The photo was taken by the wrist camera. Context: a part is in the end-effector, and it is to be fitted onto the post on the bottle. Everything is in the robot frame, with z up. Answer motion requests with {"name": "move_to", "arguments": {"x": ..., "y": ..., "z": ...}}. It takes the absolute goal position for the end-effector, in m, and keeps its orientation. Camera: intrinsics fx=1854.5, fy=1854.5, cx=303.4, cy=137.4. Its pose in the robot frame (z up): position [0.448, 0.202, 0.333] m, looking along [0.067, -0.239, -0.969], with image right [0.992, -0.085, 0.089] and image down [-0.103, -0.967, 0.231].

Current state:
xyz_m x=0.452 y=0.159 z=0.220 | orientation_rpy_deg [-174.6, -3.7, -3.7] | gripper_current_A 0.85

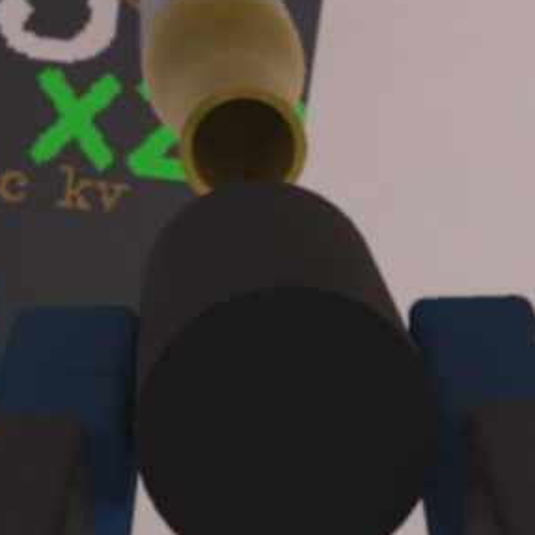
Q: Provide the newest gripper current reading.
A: 0.85 A

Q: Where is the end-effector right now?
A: x=0.452 y=0.159 z=0.220
